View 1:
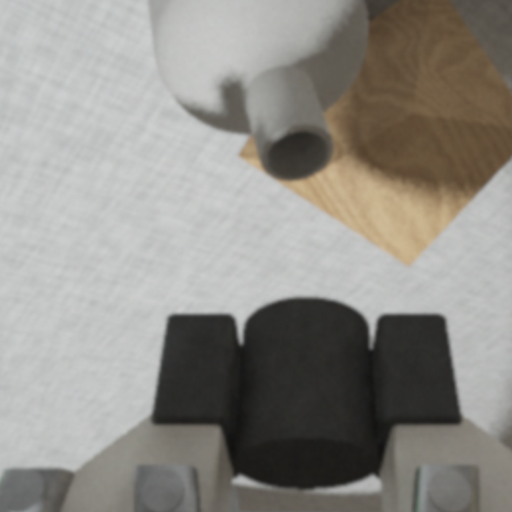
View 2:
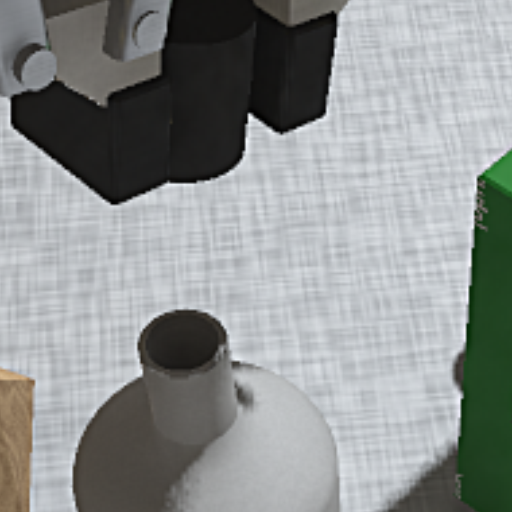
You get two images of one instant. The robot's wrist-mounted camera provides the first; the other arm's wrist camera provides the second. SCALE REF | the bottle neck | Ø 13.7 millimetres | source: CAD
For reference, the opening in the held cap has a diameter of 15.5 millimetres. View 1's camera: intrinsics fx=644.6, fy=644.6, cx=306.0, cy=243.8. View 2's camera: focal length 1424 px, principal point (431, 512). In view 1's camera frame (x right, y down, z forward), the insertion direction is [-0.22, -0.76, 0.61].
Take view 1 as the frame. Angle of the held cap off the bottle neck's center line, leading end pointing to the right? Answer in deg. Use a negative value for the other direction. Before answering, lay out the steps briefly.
Leading end at (306, 330)
20 mm back along its center line: (306, 465)
If it were straight, that would be at (340, 461)
The difference has a component of 33.5 px to the left
At about 7.77 px/mm, that's 33.5 / 7.77 = 4.3 mm
Its rear end leans asin(4.3 / 20) = 12° that way, so its leading end points to the right
Answer: 12

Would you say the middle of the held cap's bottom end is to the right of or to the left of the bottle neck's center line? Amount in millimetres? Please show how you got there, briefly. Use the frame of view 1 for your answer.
Leading end at (306, 330), bottle neck at (297, 155)
Gap along the axis ≈ 34.2 mm
Pushed straight on, it lands at (264, 170)
Its miss has a component of 35.4 px to the left
Scale that way ≈ 5.58 px/mm
Offset = 35.4 / 5.58 = 6.3 mm
Answer: 6.3 mm left

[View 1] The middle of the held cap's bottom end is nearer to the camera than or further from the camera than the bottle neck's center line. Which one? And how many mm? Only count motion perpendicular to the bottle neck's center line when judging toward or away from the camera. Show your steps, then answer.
View 1: leading end at (306, 330), bottle neck at (297, 155)
View 2: leading end at (174, 142), bottle neck at (182, 342)
Let g be the gap along the axis, d the offset away from view 1's camera, and s the offset to the right in view 1
s ≈ -6.3 mm
In view 1 it looks 24.9 mm out along the axis: 0.7 g + 0.71 d + 0.03 s = 24.9
In view 2 it looks 3.7 mm across the axis (right is positive): -0.68 d - 0.73 s = 3.7
Solving: g = 34.5 mm, d = 1.3 mm
Answer: 1.3 mm further
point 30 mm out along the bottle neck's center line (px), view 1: (339, 290)
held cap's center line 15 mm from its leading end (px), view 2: (179, 41)
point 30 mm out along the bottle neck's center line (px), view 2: (155, 197)
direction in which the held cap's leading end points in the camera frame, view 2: [-0.18, 0.66, 0.73]
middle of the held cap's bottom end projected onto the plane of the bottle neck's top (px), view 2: (201, 312)
